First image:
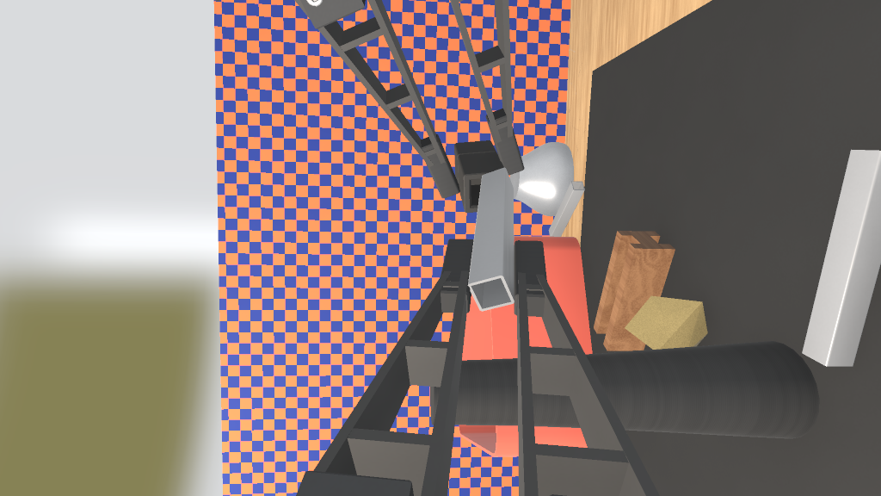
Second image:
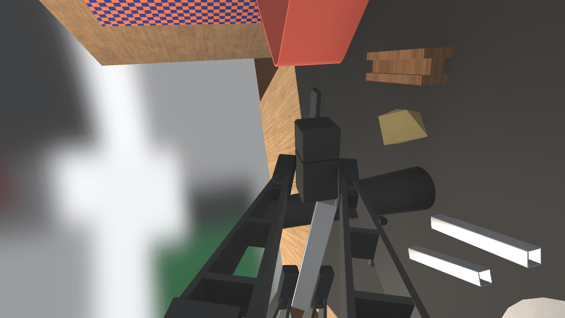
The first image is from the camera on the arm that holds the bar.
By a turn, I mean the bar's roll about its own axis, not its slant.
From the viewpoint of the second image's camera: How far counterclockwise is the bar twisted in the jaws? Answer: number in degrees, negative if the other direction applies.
-21
